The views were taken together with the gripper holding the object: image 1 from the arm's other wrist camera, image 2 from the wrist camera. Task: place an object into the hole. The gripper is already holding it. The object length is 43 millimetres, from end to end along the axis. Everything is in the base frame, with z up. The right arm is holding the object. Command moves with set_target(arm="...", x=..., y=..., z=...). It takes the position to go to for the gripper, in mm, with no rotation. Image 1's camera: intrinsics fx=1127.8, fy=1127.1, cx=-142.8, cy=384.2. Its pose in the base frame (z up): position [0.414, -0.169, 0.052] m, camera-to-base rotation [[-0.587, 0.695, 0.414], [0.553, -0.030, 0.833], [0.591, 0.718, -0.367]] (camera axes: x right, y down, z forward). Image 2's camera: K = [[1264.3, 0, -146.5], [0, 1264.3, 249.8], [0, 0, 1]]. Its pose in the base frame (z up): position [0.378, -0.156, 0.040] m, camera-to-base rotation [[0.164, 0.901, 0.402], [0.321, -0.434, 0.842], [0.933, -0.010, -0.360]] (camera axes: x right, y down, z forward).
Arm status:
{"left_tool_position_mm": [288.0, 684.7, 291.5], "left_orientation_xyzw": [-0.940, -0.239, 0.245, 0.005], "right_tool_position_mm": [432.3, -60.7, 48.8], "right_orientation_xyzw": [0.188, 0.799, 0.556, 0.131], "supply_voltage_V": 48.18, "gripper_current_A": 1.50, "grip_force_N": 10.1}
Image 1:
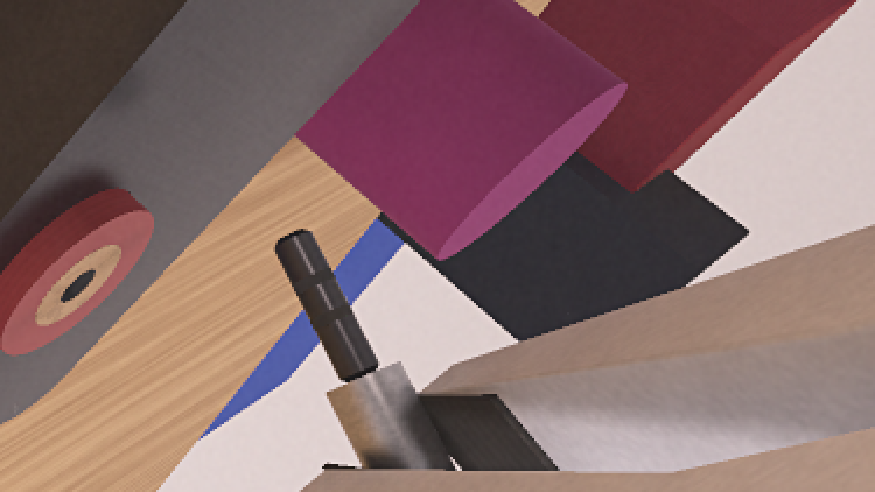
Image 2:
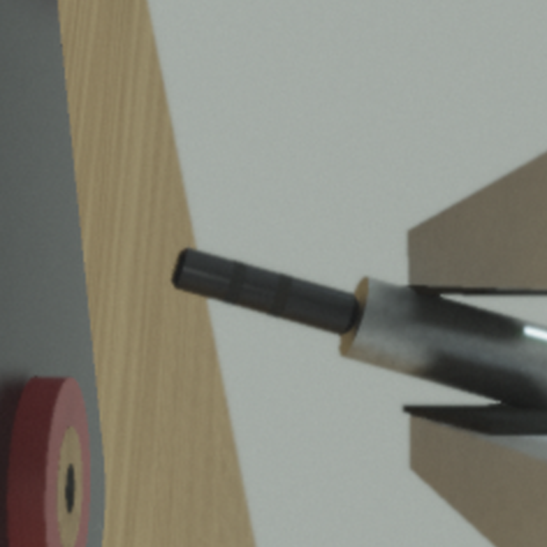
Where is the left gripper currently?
[288.0, 684.7, 291.5]
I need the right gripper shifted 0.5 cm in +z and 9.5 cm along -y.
set_target(arm="right", x=432.3, y=-155.7, z=53.8)
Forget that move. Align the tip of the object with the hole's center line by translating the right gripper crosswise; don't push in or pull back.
set_target(arm="right", x=446.4, y=-71.7, z=48.8)
